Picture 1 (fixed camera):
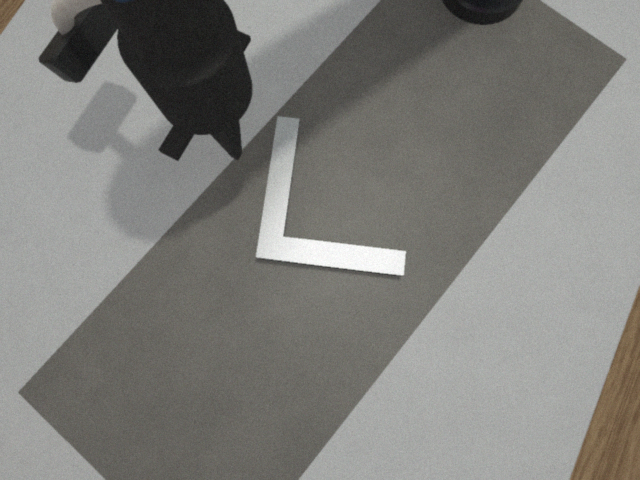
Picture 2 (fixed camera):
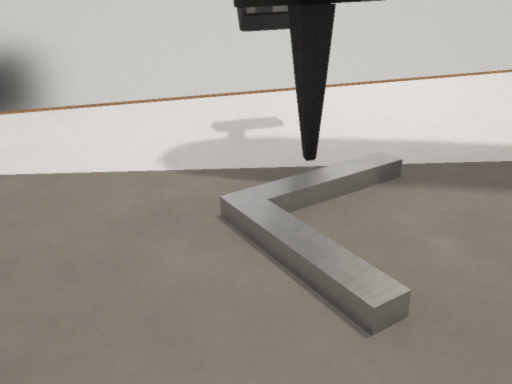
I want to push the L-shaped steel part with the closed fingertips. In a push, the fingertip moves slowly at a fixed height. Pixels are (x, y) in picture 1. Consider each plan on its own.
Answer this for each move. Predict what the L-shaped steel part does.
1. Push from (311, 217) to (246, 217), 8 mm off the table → It slides along with almost no turn.
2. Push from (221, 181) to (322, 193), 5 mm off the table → It slides, and turns clockwise by about 25° (seen from above).
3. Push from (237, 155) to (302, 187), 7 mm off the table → It slides, and turns clockwise by about 15° (seen from above).
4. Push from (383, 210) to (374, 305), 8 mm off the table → It slides, and turns clockwise by about 30° (seen from above).
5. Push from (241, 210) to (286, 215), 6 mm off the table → It slides along with almost no turn.
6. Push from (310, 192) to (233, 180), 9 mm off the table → It slides, and turns counterclockwise by about 20° (seen from above).
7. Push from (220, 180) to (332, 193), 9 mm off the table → It slides, and turns clockwise by about 30° (seen from above).
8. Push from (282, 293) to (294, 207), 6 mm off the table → It slides, and turns clockwise by about 25° (seen from above).
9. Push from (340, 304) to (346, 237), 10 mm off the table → It slides, and turns counterclockwise by about 15° (seen from above).
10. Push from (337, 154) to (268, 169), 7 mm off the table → It slides, and turns counterclockwise by about 20° (seen from above).
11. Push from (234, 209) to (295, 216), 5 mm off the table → It slides along with almost no turn.
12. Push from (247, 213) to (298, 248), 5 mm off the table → It slides, and turns counterclockwise by about 15° (seen from above).
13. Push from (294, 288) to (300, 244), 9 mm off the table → It slides along with almost no turn.
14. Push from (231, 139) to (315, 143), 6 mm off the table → It slides, and turns clockwise by about 20° (seen from above).
